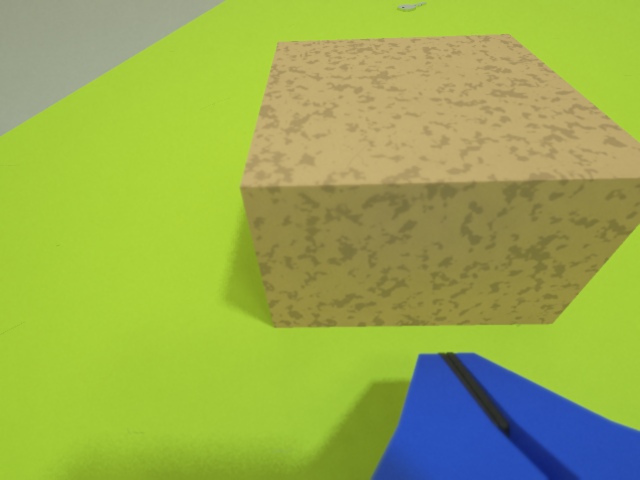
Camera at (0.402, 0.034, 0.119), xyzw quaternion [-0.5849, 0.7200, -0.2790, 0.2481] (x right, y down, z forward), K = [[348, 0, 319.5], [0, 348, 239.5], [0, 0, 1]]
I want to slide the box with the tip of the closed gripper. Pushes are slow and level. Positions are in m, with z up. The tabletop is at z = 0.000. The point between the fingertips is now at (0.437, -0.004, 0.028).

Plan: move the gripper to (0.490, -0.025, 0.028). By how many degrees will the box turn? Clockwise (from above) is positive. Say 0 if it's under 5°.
-6

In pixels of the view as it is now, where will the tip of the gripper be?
(435, 218)

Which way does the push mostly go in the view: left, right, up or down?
up

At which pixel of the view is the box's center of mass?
(401, 168)
